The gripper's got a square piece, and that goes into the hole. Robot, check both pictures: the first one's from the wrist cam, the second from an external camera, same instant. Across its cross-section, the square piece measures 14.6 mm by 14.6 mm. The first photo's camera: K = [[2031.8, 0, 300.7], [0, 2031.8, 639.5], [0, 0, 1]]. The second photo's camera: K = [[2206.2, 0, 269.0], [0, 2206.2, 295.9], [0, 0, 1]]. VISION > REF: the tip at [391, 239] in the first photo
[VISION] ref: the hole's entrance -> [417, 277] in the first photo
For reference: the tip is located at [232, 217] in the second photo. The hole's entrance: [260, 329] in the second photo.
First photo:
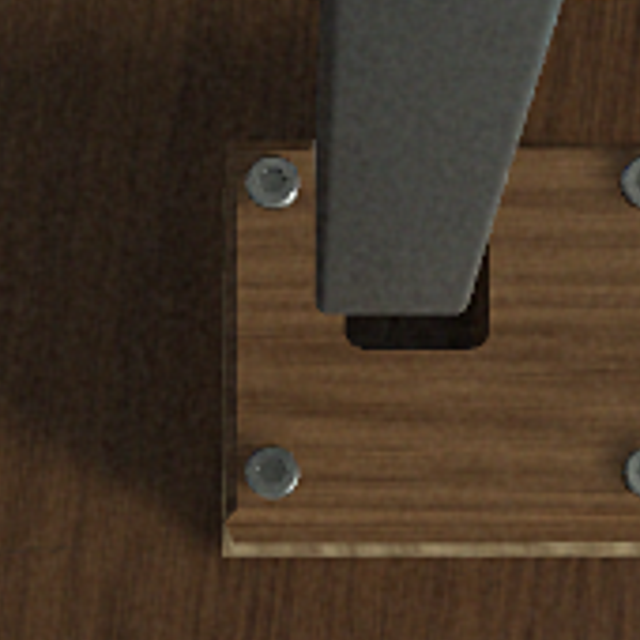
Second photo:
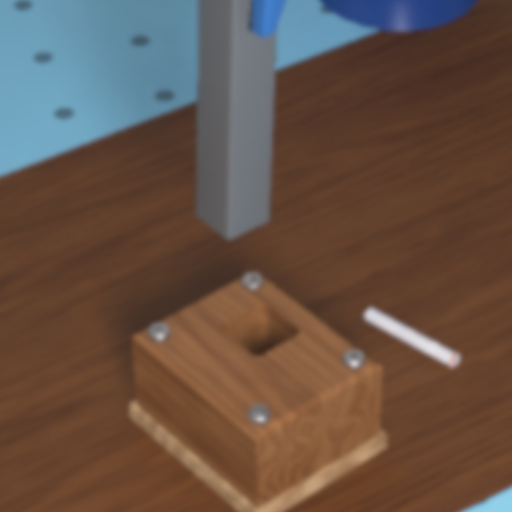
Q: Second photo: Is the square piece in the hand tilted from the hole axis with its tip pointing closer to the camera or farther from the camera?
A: closer
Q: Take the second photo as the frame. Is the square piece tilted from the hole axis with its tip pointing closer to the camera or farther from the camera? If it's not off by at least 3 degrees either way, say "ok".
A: ok
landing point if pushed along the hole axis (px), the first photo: [376, 322]
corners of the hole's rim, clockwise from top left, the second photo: [218, 327], [264, 302], [303, 332], [256, 358]
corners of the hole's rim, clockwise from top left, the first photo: [344, 206], [489, 205], [489, 349], [344, 349]
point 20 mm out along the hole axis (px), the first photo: [427, 234]
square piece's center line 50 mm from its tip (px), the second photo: [236, 56]
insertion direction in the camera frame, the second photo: [0.01, 0.76, 0.65]
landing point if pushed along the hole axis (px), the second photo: [235, 329]
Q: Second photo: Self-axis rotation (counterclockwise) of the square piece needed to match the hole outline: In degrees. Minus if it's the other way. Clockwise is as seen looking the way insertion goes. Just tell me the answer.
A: 0
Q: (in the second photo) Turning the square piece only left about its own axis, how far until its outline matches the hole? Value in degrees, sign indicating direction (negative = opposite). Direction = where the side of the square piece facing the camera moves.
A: 0
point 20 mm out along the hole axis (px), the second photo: [259, 274]
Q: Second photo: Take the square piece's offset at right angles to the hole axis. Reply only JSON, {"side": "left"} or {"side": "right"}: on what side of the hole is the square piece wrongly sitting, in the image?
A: {"side": "left"}
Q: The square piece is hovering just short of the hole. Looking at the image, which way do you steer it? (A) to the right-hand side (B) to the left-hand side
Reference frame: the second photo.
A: A
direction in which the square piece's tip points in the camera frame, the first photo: [0.00, 0.10, 1.00]
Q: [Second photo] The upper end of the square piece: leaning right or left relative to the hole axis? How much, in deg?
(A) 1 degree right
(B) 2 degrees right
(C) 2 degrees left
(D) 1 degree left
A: B
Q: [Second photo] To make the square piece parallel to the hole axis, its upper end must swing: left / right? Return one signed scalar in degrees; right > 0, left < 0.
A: -2
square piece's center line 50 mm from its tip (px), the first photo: [422, 30]
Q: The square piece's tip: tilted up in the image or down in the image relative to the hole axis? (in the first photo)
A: down
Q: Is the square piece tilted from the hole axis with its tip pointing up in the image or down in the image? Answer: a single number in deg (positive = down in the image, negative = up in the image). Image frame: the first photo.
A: 3
